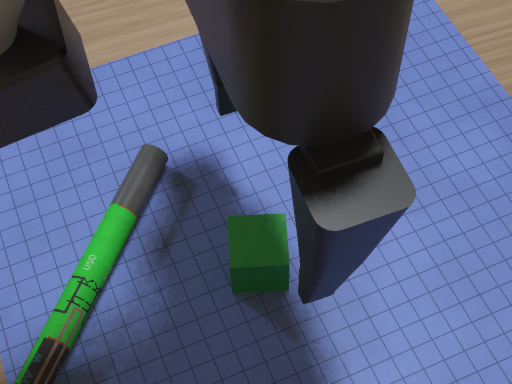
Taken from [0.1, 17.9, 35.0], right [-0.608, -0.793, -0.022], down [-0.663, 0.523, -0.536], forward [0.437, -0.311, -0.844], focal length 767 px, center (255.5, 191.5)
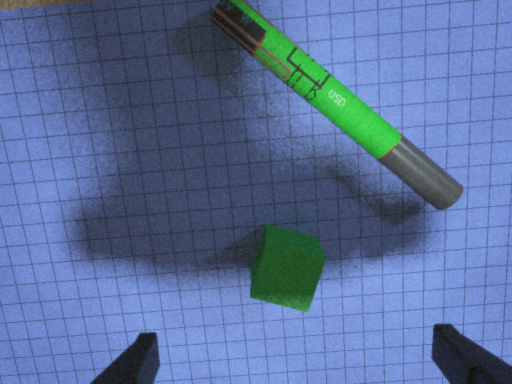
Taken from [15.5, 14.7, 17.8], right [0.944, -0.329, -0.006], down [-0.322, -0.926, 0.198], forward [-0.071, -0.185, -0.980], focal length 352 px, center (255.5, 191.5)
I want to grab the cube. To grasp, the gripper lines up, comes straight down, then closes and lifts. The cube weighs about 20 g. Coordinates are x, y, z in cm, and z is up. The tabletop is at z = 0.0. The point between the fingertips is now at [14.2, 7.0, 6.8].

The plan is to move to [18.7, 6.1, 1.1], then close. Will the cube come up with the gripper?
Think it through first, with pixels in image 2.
Open fingertips: [279, 267] and [468, 260]
Their height above the table: 1.1 cm
Way in: a finger hits the cube at [279, 294].
Answer: No

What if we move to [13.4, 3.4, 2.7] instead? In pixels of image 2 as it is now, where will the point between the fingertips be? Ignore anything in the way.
[293, 360]

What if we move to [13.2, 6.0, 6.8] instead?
[277, 377]
